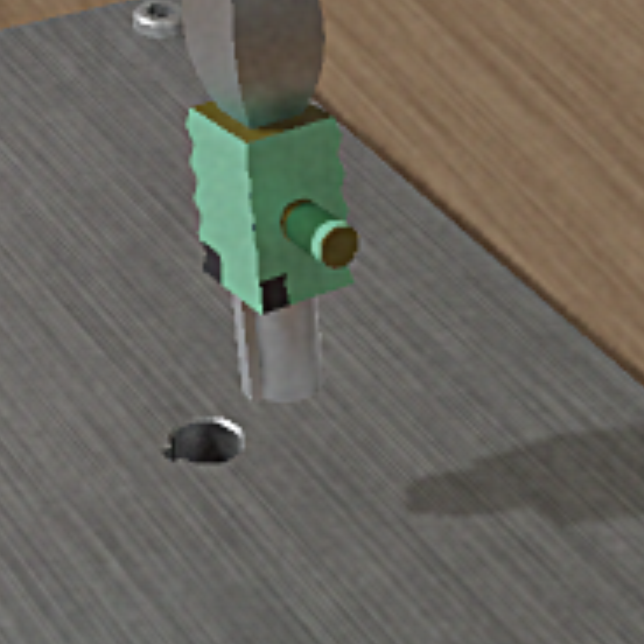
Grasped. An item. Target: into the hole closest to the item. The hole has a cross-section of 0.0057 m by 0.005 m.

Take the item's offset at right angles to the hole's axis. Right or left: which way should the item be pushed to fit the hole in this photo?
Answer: It should be pushed to the left.
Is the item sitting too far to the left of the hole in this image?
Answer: No
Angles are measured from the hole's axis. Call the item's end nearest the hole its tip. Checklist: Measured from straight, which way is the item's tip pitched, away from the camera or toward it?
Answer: The tip is pitched 7.2° toward the camera.
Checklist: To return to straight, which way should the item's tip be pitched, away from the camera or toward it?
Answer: The tip should be pitched 7.2° away from the camera.
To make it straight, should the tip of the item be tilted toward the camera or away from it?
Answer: The tip should be tilted 7.2° away from the camera.
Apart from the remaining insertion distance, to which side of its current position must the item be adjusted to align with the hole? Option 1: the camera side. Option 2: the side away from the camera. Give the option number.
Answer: 2
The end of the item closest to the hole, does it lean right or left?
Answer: It leans right.
